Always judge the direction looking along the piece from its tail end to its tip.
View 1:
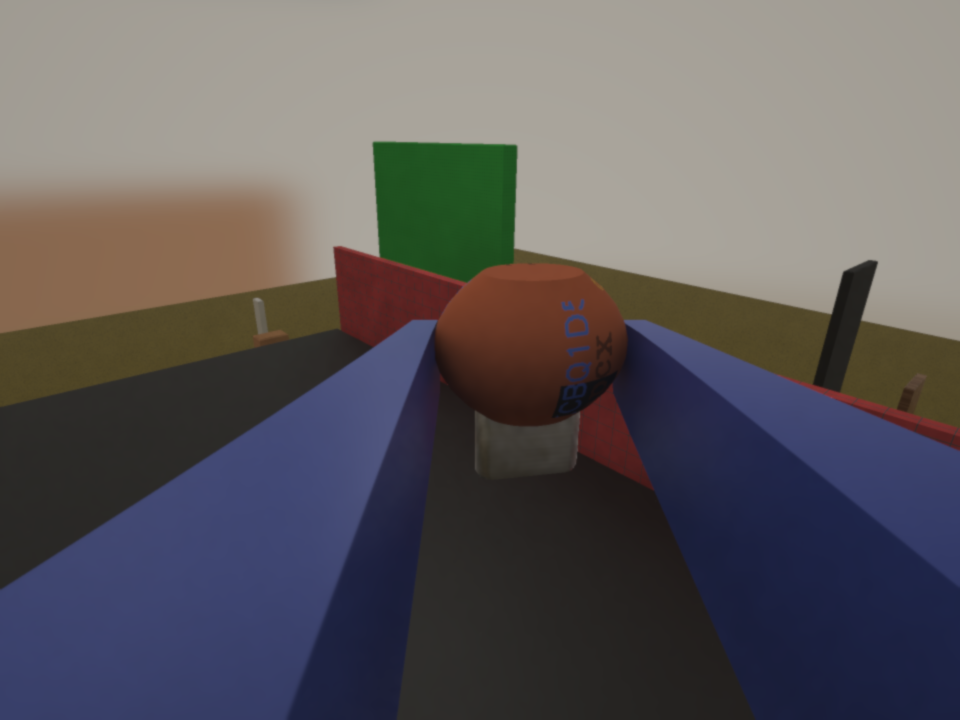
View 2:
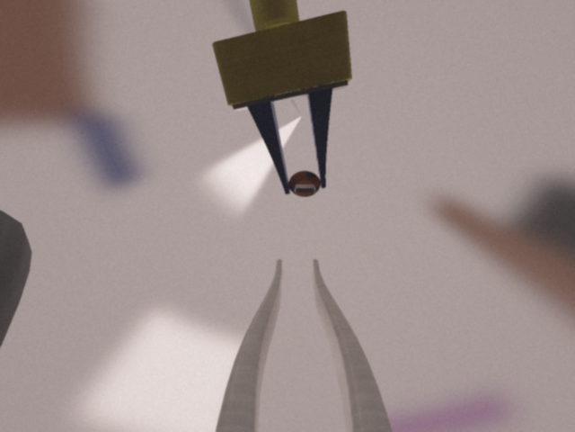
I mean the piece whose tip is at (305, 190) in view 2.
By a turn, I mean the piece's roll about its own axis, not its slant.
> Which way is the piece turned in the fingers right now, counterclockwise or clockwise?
counterclockwise

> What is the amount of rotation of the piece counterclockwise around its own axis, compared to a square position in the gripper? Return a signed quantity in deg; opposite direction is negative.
10
